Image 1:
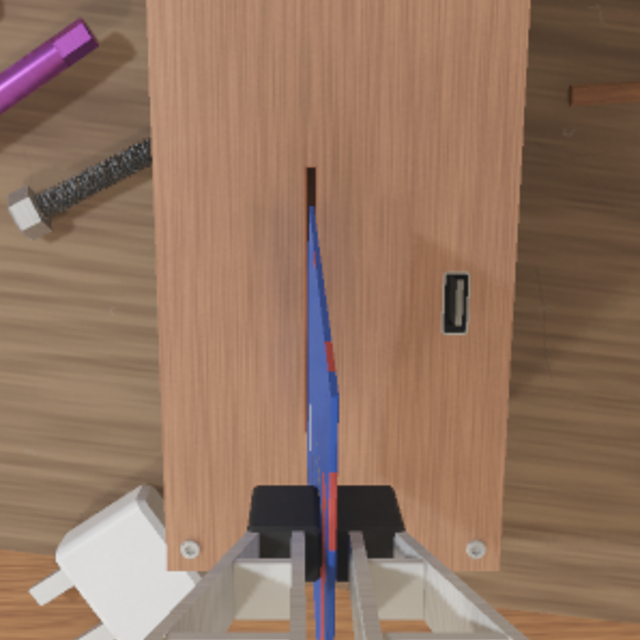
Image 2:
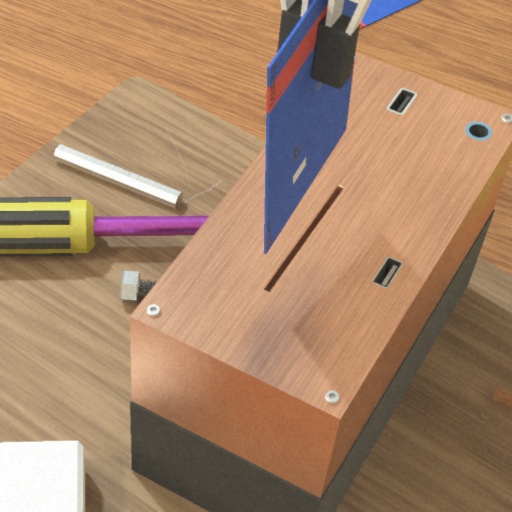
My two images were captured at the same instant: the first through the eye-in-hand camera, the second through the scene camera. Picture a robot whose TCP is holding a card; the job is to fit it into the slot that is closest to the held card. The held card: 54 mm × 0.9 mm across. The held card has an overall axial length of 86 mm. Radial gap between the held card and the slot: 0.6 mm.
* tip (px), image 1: [310, 349]
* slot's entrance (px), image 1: [310, 303]
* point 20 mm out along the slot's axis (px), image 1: [311, 317]
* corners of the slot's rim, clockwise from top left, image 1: [306, 169], [316, 169], [314, 429], [305, 429]
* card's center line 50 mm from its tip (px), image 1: [320, 470]
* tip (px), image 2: [306, 190]
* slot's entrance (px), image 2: [305, 236]
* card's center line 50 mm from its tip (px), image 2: [313, 86]
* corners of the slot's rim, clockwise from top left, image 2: [337, 185], [343, 188], [269, 290], [264, 287]
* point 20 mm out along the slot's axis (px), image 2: [311, 194]
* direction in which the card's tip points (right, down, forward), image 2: [0.08, 0.44, 0.89]
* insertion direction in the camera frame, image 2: [0.00, 0.58, 0.81]
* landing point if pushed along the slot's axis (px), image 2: [297, 245]
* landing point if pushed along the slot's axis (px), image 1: [309, 328]

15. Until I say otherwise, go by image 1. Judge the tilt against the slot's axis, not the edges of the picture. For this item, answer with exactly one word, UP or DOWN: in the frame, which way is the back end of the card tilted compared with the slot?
DOWN

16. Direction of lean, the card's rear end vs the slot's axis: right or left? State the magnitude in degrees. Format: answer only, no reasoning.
right, 1 degree

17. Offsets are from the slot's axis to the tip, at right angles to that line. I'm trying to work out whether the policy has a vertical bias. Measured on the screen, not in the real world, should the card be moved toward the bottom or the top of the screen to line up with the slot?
Top

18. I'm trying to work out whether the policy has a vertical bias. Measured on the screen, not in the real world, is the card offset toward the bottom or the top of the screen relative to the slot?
Bottom

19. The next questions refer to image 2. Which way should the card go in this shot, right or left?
It should go right.

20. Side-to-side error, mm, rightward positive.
-2 mm
